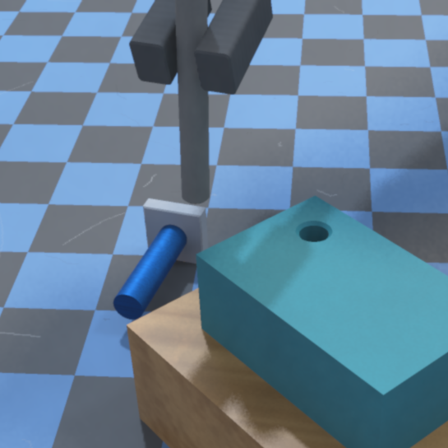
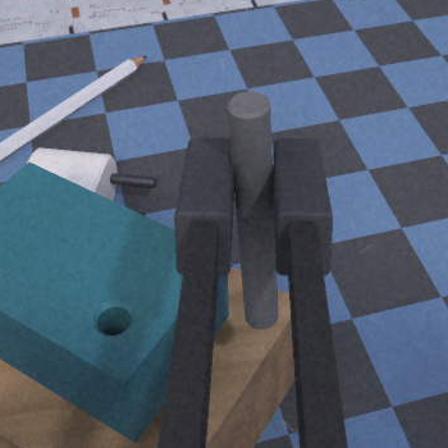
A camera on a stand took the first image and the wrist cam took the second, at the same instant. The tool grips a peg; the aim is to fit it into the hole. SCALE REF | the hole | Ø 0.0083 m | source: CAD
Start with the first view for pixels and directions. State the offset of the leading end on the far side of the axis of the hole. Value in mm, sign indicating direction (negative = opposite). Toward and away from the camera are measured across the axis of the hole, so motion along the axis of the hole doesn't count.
14.2
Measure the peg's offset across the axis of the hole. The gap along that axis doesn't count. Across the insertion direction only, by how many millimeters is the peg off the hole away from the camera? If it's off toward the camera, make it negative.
+14.2 mm
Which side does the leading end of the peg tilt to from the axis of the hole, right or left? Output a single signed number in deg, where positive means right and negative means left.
-2
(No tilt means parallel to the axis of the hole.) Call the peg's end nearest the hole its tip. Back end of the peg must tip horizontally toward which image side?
Left
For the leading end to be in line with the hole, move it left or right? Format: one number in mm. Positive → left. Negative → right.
-33.3
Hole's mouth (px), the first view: (313, 231)
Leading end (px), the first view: (195, 197)
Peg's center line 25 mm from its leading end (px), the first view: (193, 120)
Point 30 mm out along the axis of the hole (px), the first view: (316, 136)
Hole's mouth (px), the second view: (113, 318)
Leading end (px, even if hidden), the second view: (261, 316)
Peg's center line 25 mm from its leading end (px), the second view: (257, 247)
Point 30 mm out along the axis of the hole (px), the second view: (98, 235)
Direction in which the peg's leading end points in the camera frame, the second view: [0.05, 0.78, 0.62]
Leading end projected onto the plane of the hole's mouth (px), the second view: (261, 324)
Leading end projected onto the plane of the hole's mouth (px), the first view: (196, 205)
